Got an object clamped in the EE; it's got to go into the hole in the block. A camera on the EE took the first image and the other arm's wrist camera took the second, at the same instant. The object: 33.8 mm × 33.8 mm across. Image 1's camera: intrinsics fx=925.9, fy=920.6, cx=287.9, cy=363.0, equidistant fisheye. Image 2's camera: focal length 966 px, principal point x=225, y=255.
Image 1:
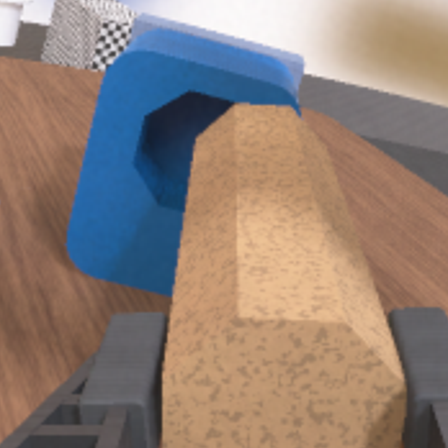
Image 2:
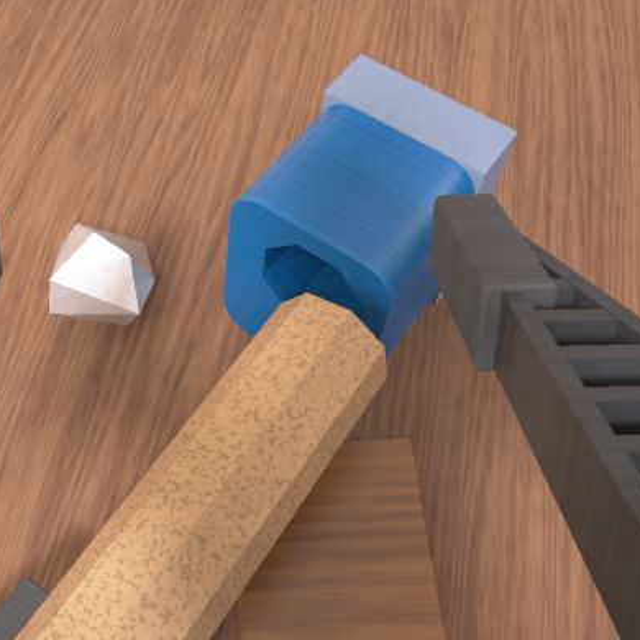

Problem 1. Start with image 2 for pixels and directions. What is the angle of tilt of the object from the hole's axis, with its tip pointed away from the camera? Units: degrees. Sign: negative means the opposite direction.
-0.6
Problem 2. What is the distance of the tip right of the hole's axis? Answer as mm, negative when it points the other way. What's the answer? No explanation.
14.1
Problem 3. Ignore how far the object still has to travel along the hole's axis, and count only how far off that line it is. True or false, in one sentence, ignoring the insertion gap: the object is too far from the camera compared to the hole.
False, it is not too far from the camera.
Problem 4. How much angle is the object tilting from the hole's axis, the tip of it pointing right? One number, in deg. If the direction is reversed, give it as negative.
-1.9
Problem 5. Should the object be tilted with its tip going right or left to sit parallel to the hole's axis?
Right
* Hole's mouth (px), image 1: x=199, y=155
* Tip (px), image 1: x=259, y=166
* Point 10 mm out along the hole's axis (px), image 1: x=196, y=164
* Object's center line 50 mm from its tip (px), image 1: x=265, y=233
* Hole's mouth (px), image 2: x=310, y=291
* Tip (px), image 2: x=333, y=339
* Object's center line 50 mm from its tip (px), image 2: x=234, y=473
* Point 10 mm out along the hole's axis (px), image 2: x=292, y=312
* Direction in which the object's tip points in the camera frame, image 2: [0.57, -0.65, 0.50]
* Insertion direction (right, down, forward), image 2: [0.59, -0.63, 0.50]
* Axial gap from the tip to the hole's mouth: 13.3 mm
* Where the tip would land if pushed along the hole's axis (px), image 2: x=357, y=309
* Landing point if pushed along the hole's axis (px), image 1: x=259, y=154
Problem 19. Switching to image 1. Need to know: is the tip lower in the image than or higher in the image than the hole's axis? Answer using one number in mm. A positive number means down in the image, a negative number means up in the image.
0.0
